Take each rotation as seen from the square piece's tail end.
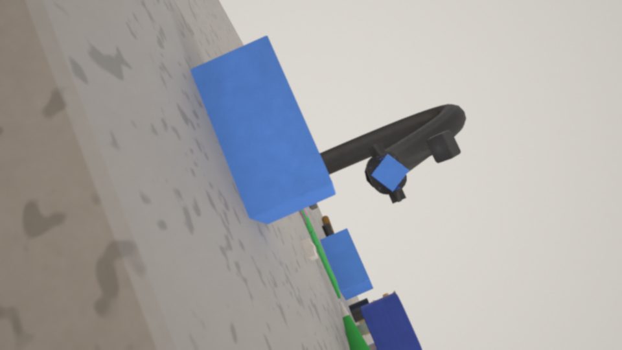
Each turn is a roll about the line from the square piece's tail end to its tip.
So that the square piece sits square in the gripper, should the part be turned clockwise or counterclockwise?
counterclockwise
